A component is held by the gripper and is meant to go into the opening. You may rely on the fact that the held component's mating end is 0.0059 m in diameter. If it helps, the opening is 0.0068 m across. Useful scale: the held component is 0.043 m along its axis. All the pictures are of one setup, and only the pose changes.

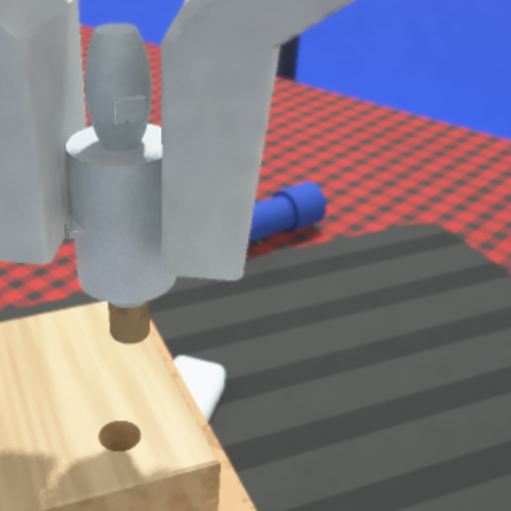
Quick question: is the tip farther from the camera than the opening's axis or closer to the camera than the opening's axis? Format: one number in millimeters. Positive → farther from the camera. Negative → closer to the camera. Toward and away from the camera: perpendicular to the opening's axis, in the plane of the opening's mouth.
3.6
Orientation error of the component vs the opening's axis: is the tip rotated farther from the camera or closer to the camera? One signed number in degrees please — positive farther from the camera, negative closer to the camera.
0.0
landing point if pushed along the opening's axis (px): (134, 418)

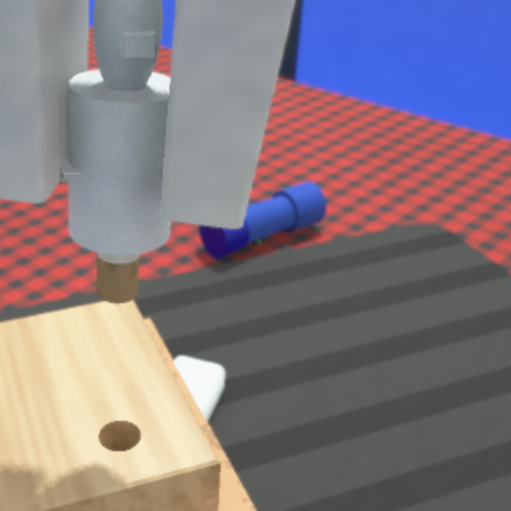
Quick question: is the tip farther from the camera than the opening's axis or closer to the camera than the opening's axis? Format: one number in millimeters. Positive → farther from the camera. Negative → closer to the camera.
4.2
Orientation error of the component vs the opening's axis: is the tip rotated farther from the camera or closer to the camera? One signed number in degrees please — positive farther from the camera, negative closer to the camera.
-1.8
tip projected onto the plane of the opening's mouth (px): (124, 416)

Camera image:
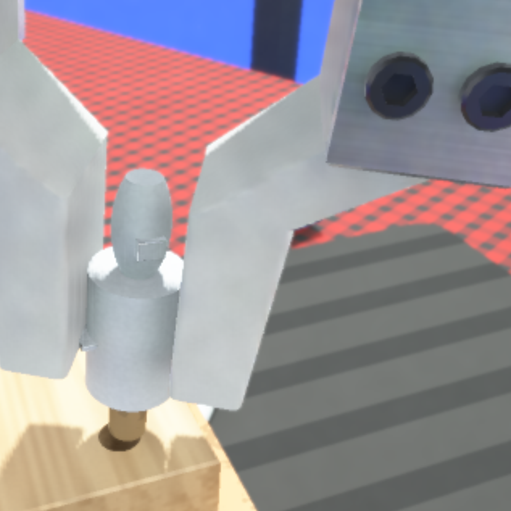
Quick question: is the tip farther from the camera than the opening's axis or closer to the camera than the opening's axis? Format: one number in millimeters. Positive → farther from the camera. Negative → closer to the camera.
0.9
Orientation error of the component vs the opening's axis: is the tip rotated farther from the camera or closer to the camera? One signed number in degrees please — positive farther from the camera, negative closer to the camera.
-0.2
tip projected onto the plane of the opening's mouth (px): (127, 430)

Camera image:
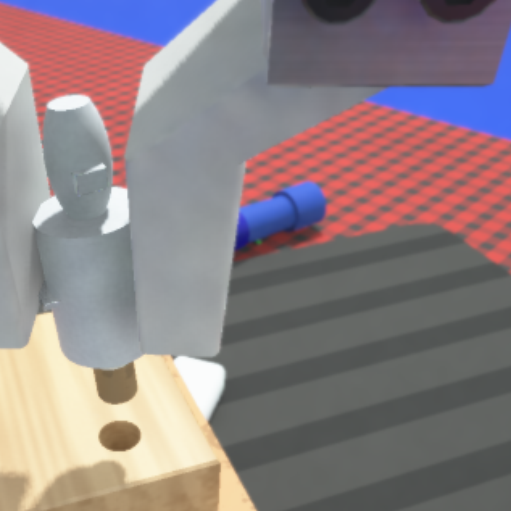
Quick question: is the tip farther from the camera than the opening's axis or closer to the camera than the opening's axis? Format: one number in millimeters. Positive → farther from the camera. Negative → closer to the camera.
-2.0
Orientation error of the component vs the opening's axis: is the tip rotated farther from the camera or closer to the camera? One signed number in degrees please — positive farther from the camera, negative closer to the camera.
-1.4
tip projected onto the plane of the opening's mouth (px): (121, 444)

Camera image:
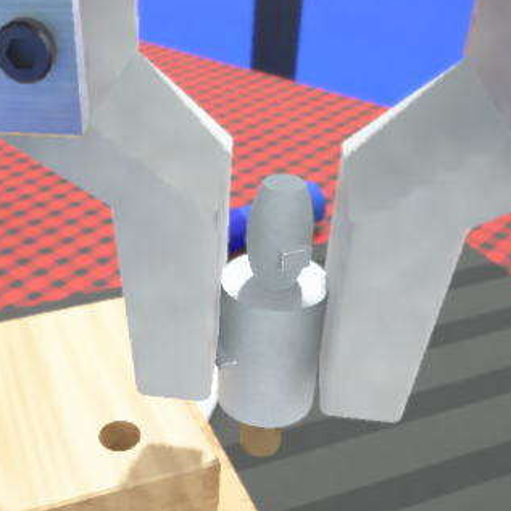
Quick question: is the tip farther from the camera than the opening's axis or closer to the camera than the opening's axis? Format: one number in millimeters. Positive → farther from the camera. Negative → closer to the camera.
-2.2
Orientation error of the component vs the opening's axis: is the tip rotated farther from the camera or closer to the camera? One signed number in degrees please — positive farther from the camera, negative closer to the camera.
0.1
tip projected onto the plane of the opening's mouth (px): (258, 450)

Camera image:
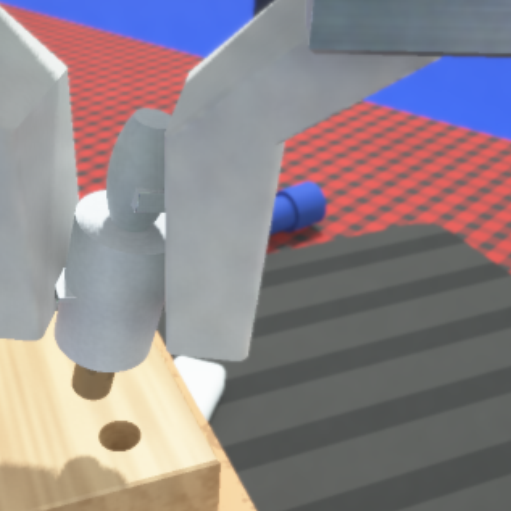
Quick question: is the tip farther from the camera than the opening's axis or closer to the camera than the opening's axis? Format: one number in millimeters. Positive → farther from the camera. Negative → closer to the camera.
-0.5
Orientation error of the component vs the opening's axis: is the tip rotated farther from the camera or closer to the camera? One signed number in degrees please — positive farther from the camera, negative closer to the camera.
5.6
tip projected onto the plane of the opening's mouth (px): (96, 439)

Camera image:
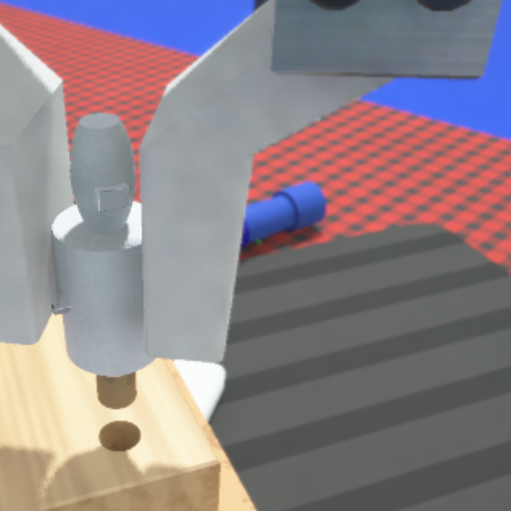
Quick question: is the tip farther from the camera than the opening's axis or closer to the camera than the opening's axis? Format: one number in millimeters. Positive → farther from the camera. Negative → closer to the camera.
0.0
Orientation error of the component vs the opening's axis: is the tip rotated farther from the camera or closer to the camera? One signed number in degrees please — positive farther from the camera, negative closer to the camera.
0.0
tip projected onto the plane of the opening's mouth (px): (119, 435)
